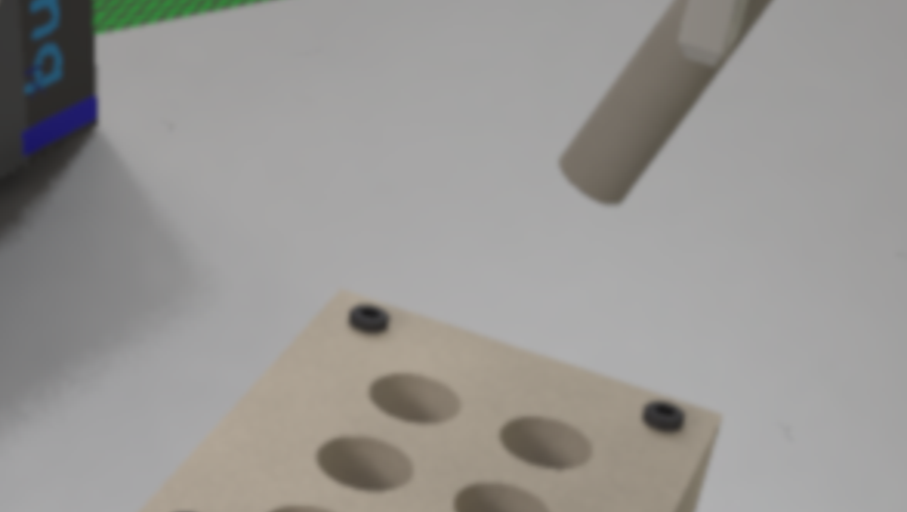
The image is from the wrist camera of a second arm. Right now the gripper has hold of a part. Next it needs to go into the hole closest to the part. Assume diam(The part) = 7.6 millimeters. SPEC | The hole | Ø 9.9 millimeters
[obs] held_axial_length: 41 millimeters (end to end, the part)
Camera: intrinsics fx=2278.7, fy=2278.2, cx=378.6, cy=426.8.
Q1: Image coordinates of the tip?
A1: (588, 183)
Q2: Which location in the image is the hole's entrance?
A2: (545, 442)
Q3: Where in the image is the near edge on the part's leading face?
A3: (585, 197)
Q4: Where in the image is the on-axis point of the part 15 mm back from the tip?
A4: (677, 62)
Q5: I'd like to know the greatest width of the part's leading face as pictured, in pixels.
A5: 76 px
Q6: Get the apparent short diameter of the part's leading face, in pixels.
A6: 26 px
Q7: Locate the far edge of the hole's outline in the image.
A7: (551, 418)
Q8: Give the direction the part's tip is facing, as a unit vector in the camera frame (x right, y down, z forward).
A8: [-0.52, 0.72, 0.46]
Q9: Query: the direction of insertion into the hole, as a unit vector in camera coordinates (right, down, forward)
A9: [-0.16, 0.83, 0.53]
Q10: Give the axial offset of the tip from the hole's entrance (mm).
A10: 28.2 mm
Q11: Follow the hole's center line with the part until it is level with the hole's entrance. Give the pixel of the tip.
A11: (532, 422)
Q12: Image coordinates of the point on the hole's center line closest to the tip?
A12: (603, 202)
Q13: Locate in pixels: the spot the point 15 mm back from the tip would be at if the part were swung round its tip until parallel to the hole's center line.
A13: (621, 42)
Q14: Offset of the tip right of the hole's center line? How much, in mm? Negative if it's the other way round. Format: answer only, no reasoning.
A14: -1.8
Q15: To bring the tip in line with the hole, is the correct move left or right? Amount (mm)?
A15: right, 1.8 mm
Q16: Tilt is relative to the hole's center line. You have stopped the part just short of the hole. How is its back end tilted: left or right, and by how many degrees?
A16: Right, 22°
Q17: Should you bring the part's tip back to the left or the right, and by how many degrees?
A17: The right, 22°
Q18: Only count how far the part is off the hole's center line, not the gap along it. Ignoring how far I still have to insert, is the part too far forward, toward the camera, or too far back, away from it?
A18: It's too far back.
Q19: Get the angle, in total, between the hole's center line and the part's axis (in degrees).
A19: 22 degrees
